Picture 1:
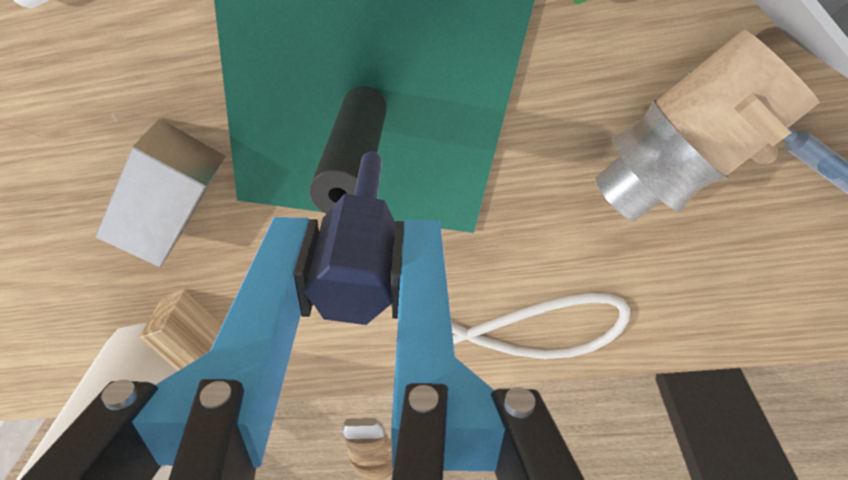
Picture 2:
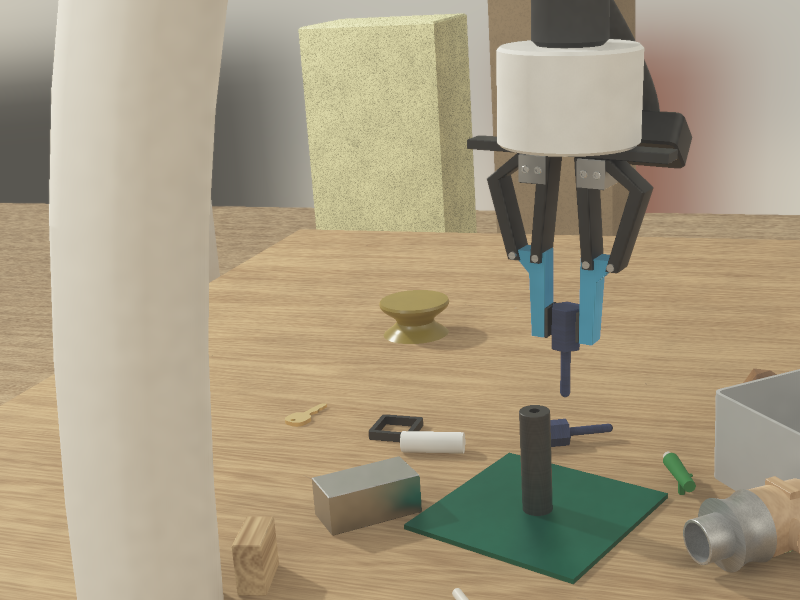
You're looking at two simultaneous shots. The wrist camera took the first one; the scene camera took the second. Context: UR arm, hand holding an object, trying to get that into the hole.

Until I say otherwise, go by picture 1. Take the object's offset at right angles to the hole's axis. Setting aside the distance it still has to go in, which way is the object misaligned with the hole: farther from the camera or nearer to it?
Nearer
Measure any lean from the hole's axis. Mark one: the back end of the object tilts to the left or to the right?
right
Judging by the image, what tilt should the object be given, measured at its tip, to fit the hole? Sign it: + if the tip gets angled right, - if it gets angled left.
2°
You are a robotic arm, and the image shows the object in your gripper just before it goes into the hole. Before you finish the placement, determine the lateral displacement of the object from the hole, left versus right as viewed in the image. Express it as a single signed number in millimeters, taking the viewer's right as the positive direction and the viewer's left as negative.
+7.2 mm
